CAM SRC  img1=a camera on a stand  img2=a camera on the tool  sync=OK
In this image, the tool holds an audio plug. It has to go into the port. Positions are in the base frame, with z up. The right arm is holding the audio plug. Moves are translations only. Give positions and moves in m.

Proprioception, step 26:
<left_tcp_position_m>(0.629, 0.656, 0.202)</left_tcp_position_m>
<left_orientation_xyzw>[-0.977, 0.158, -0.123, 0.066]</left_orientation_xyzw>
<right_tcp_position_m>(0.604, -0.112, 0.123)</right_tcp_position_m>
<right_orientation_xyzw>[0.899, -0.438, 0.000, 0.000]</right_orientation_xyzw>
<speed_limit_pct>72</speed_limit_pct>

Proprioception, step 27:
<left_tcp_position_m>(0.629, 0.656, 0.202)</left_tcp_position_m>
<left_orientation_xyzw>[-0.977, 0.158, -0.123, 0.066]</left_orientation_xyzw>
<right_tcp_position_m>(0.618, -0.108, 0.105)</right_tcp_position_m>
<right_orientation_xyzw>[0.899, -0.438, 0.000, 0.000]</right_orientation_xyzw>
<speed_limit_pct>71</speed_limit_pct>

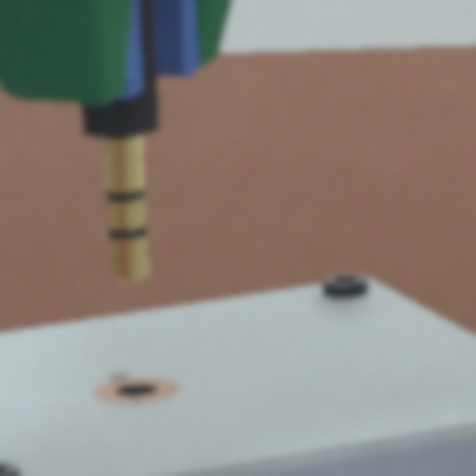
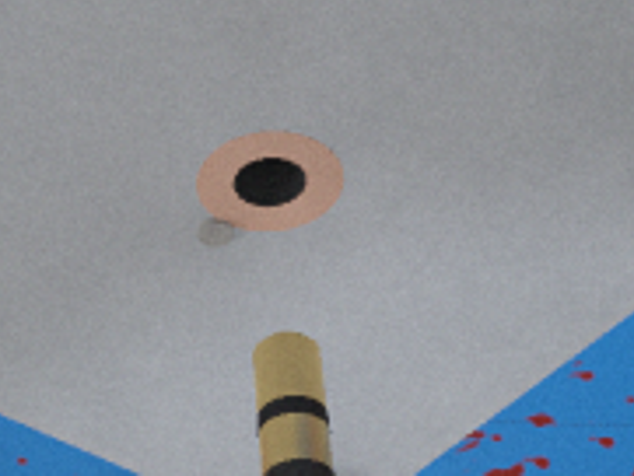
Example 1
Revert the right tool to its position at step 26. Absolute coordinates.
(0.604, -0.112, 0.123)
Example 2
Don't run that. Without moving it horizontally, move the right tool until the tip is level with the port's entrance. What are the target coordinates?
(0.618, -0.108, 0.094)
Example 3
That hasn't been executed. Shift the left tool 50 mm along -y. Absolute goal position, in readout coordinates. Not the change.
(0.629, 0.606, 0.202)
